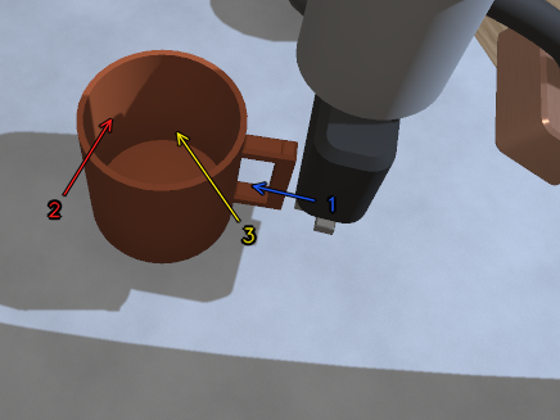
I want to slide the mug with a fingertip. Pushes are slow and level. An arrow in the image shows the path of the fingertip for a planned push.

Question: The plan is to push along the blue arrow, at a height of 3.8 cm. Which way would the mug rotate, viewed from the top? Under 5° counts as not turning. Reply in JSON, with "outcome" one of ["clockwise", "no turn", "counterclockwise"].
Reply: {"outcome": "no turn"}

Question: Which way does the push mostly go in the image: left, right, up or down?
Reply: left

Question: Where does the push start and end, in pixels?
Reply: From (314, 200) to (253, 186)
